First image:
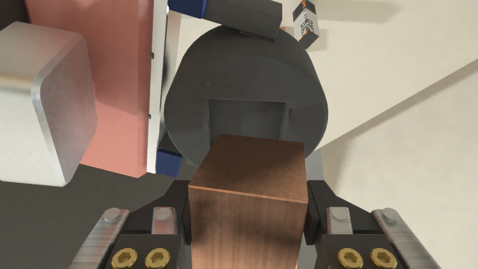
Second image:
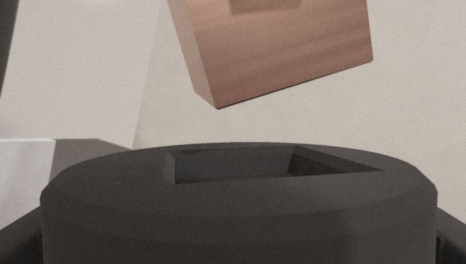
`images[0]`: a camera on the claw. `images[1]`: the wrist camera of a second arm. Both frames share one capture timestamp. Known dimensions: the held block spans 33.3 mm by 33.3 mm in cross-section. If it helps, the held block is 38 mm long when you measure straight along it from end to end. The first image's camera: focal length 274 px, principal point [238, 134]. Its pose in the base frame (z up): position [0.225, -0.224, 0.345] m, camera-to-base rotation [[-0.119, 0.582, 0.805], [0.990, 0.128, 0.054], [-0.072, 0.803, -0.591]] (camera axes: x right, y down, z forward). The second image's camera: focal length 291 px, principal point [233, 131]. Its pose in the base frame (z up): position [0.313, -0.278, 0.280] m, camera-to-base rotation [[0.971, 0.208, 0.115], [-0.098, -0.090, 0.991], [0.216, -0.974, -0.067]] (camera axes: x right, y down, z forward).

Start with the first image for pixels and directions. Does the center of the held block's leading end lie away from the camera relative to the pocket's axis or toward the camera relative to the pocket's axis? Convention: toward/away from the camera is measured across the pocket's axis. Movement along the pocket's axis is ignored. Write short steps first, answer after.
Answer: The first image: leading end at [257, 173], pocket at [245, 134]
The second image: leading end at [268, 80], pocket at [251, 158]
Let g be the gap along the axis, d the offset away from the first image's camera, and s the offset to the right in the first image
s ≈ 5.3 mm
In the first image it looks 16.3 mm out along the axis: 0.65 g + 0.76 d - 0.02 s = 16.3
In the second image it looks 18.9 mm out along the axis: 0.99 g + 0.05 d + 0.16 s = 18.9
Solving: g = 17.9 mm, d = 6.3 mm
Final answer: Away

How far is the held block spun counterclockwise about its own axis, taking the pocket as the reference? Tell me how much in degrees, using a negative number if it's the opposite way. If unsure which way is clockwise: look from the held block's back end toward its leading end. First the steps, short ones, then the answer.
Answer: Across its leading end, its midline runs from [220, 168] to [296, 178]
Matched to the pocket, that would run from [220, 167] to [296, 179]
So it's rolled about 1° counterclockwise
Final answer: 1

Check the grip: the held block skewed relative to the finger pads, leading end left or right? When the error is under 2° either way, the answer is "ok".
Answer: Right

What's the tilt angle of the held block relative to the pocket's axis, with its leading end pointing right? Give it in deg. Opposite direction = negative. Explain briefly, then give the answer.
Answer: Leading end at [257, 173]
30 mm back along its center line: [247, 222]
If it were straight, that would be at [260, 240]
The difference has a component of 12.7 px left
At about 3.03 px/mm, that's 12.7 / 3.03 = 4.2 mm
Its back end leans asin(4.2 / 30) = 8° that way, so its leading end points right
Final answer: 8

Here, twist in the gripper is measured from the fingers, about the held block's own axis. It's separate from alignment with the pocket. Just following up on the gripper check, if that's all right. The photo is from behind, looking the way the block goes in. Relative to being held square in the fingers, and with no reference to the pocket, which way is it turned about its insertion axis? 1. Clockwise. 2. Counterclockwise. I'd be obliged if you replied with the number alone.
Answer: 1

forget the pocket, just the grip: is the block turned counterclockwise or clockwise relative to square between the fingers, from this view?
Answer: clockwise

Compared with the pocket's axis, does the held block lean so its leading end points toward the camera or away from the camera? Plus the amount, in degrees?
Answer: Away, 17°

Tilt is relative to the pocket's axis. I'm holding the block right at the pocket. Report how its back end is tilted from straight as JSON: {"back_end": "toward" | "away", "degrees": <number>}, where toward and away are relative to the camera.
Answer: {"back_end": "toward", "degrees": 17}

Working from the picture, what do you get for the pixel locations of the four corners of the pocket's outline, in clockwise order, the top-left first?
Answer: [206, 101], [288, 104], [278, 162], [209, 159]

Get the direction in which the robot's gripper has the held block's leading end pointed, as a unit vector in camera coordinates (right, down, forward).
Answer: [0.18, -0.40, 0.90]

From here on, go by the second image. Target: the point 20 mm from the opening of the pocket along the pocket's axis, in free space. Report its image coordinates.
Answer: [250, 68]

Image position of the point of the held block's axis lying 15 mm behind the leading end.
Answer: [253, 16]

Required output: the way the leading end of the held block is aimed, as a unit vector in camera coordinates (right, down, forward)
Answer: [0.25, 0.93, 0.28]

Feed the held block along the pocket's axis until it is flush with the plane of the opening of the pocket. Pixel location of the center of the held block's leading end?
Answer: [268, 153]

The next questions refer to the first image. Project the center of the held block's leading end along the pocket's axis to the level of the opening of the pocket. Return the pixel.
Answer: [256, 144]

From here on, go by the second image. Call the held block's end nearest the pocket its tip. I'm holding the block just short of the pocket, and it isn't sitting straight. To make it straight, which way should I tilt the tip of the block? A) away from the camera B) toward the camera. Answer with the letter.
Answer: B

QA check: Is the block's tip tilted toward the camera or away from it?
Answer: The tip is tilted 14° away from the camera.

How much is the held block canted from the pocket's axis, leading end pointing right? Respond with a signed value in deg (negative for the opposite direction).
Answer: 13

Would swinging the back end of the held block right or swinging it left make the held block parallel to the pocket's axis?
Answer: Right
